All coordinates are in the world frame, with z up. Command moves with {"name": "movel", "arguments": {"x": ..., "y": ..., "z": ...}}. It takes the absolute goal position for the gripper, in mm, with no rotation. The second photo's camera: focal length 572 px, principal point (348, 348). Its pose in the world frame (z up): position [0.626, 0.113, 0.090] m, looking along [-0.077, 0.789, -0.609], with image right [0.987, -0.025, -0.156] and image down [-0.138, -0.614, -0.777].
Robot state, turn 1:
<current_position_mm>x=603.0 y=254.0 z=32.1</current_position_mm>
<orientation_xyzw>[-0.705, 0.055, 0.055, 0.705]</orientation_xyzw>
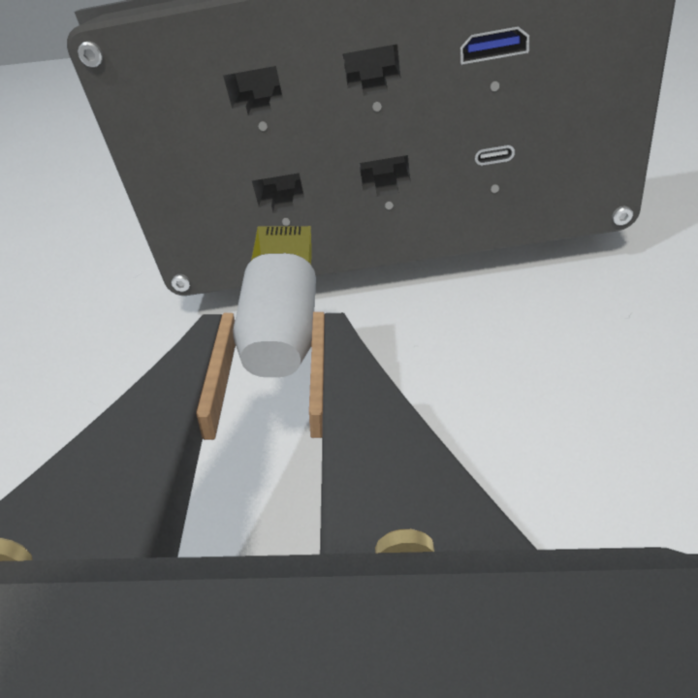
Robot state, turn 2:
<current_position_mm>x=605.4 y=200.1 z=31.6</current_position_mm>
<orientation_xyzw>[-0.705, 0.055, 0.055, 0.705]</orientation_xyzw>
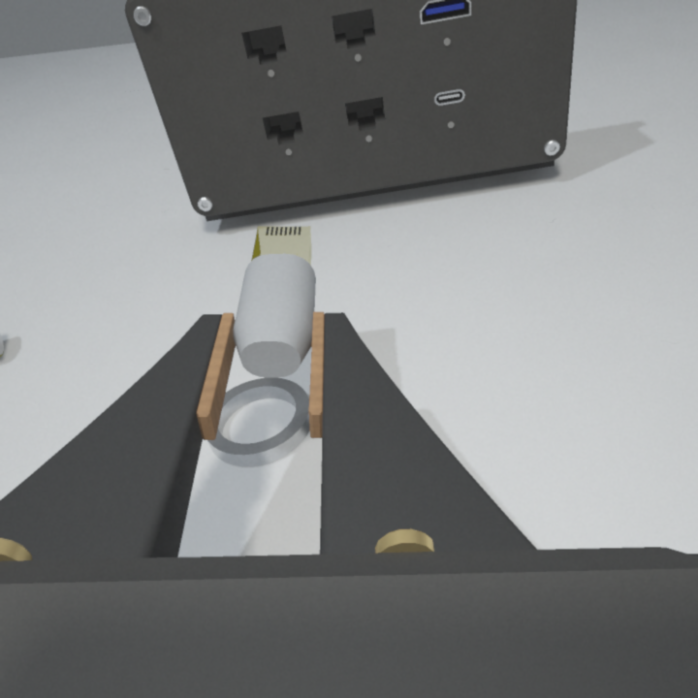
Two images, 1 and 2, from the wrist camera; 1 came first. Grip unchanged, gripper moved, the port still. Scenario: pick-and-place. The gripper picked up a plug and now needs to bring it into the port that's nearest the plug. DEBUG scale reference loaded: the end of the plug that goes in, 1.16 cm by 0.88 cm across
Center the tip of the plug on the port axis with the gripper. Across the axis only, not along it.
{"name": "movel", "arguments": {"x": 600.0, "y": 200.1, "z": 33.8}}

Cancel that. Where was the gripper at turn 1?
x=603.0 y=254.0 z=32.1

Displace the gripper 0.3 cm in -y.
{"name": "movel", "arguments": {"x": 605.4, "y": 197.1, "z": 31.6}}
